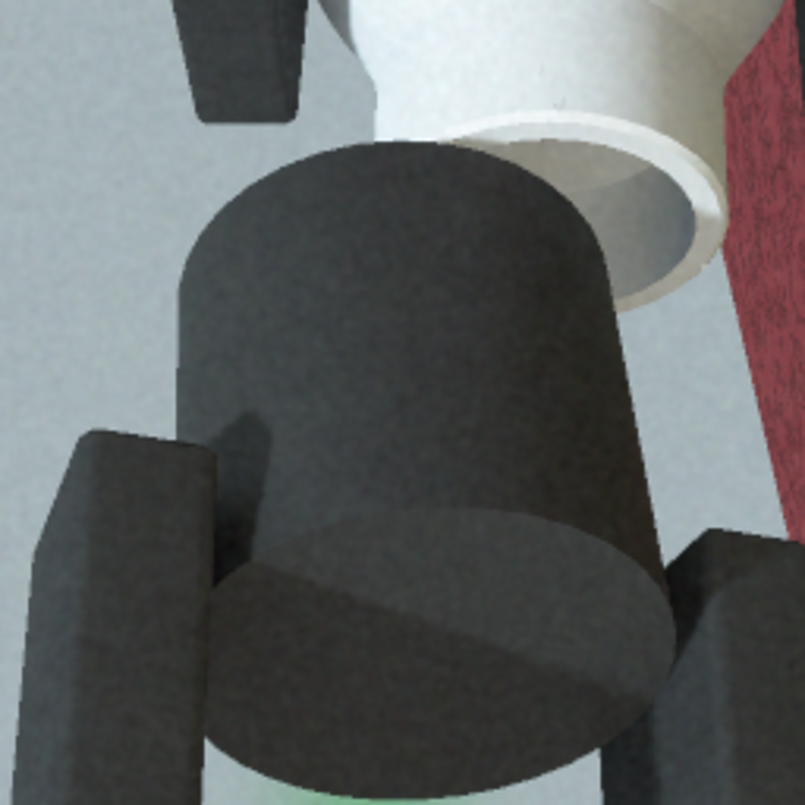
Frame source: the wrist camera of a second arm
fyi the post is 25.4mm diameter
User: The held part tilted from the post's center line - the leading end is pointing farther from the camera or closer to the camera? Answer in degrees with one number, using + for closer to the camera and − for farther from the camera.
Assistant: -13
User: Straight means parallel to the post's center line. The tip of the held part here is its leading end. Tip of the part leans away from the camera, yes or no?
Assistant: Yes
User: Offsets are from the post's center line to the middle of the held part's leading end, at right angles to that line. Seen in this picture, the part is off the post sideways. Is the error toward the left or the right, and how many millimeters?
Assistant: Toward the left, 10.7 mm
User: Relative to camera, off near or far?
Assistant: Far
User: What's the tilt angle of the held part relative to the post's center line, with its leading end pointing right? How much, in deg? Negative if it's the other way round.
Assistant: -6
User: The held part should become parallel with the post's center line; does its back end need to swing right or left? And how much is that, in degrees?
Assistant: 6° left
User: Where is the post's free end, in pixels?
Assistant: (549, 230)
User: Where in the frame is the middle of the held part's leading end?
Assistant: (395, 308)
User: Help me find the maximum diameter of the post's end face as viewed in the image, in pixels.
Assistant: 343
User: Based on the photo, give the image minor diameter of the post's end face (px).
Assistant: 199
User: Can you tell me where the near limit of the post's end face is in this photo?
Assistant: (558, 122)
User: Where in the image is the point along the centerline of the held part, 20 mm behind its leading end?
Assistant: (415, 527)
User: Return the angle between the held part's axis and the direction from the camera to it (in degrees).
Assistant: 44
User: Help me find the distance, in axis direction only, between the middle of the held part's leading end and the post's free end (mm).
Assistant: 5.7
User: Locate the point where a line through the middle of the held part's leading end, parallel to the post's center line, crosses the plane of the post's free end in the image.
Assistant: (398, 241)
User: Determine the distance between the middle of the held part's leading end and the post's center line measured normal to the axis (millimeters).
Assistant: 10.9
